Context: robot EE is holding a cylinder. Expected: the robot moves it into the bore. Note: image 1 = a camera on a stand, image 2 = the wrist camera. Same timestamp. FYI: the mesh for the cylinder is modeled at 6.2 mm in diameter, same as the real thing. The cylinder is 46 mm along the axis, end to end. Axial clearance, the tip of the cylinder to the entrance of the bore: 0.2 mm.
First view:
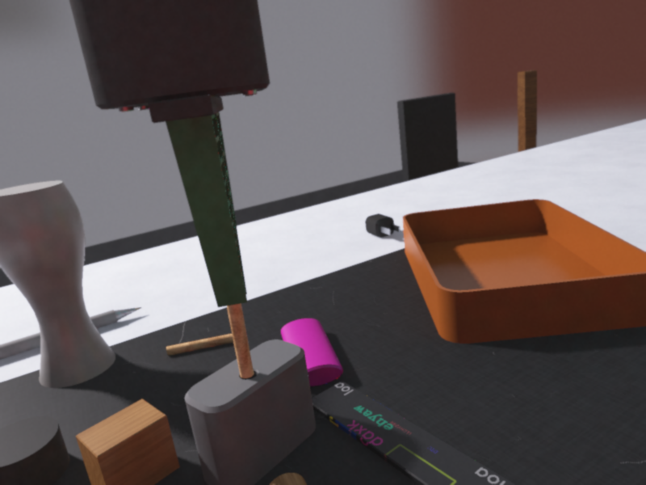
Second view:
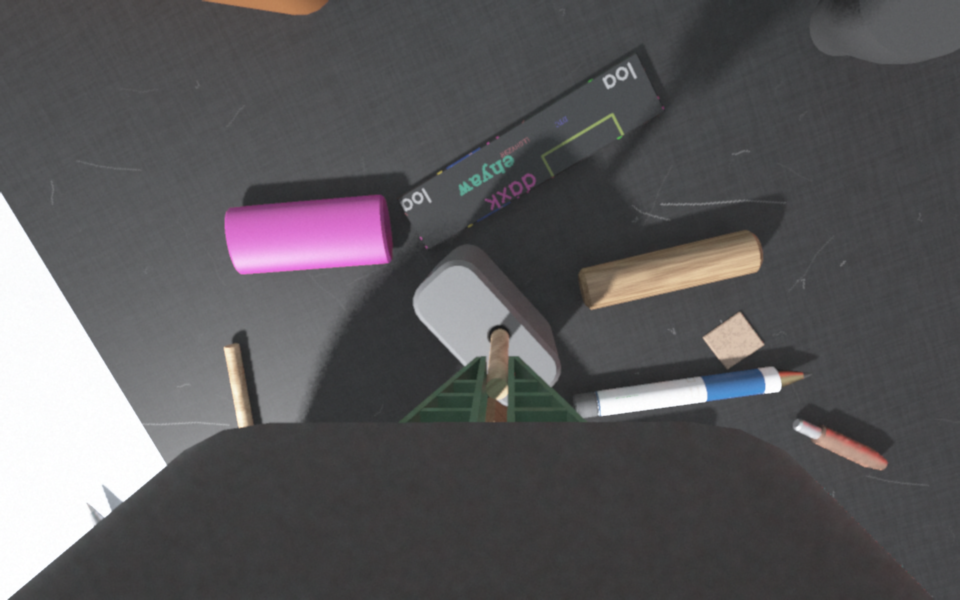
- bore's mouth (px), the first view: (248, 374)
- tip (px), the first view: (247, 374)
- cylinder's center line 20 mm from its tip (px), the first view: (239, 335)
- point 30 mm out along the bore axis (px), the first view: (237, 314)
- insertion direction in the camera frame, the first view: [0.12, 0.95, 0.29]
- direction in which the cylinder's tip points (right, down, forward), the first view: [0.12, 0.95, 0.30]
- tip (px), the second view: (500, 337)
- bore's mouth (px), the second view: (499, 335)
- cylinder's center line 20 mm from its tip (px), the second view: (498, 356)
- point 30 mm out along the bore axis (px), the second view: (497, 365)
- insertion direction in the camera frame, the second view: [0.05, -0.23, 0.97]
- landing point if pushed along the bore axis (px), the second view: (500, 337)
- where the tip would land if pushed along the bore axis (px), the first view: (247, 374)

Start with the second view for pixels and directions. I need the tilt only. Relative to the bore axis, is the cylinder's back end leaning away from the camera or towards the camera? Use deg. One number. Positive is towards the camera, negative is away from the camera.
0

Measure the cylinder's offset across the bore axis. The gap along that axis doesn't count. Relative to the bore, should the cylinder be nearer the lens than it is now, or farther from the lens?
Nearer

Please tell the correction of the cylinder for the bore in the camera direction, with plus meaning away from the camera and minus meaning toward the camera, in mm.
-0.8 mm

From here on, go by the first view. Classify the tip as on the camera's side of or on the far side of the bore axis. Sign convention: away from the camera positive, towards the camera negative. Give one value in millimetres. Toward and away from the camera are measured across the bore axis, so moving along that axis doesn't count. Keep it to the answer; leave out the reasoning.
-0.2
